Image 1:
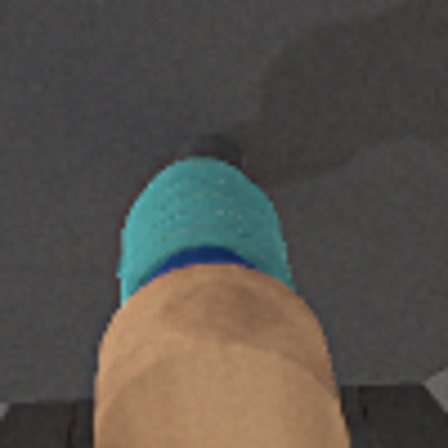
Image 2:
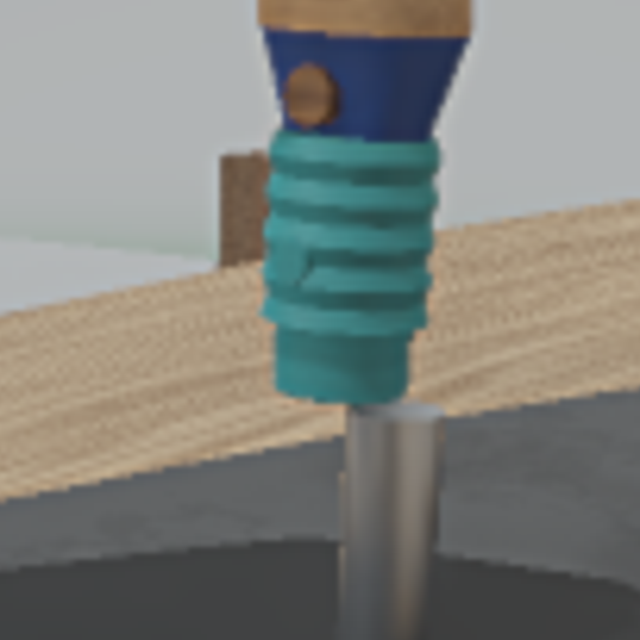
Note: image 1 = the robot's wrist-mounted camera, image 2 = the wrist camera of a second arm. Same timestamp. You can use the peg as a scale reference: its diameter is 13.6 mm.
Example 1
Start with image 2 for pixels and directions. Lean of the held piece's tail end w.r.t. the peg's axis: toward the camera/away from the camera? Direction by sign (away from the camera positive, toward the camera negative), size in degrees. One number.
-1
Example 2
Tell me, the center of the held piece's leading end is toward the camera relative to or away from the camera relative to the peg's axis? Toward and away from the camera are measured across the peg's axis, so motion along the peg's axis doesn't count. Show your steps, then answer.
Image 2: leading end at (340, 389), peg at (395, 409)
Image 1: leading end at (200, 214), peg at (221, 258)
Let g be the gap along the axis, d the offset away from image 2's camera, and s the offset to the right in image 2
s ≈ -7.8 mm
In image 2 it looks 2.5 mm out along the axis: 0.98 g + 0.21 d = 2.5
In image 1 it looks -2.4 mm across the axis (right is positive): 0.73 d + 0.68 s = -2.4
Solving: g = 1.7 mm, d = 4.0 mm
Final answer: Away
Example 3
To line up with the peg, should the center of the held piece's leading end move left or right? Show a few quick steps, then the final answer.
Leading end at (340, 389), peg at (395, 409)
Gap along the axis ≈ 1.7 mm
Pushed straight on, it lands at (339, 401)
Its miss has a component of 56.7 px left
Scale that way ≈ 7.26 px/mm
Offset = 56.7 / 7.26 = 7.8 mm
Final answer: Right
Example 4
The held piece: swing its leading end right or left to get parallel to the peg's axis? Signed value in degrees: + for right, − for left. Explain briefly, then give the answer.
Leading end at (340, 389)
50 mm back along its center line: (363, 36)
If it were straight, that would be at (355, 35)
The difference has a component of 8.0 px right
At about 7.56 px/mm, that's 8.0 / 7.56 = 1.1 mm
Its tail end leans asin(1.1 / 50) = 1° that way, so its leading end points left
Final answer: 1
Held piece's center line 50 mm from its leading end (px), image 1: (213, 365)
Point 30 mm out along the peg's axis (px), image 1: (231, 338)
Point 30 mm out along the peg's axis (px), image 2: (406, 196)
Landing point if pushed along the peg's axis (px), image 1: (199, 211)
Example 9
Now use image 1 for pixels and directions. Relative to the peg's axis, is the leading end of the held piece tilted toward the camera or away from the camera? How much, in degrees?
Toward, 2°
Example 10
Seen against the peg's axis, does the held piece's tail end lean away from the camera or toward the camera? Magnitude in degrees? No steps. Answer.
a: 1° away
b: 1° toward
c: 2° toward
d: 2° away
d
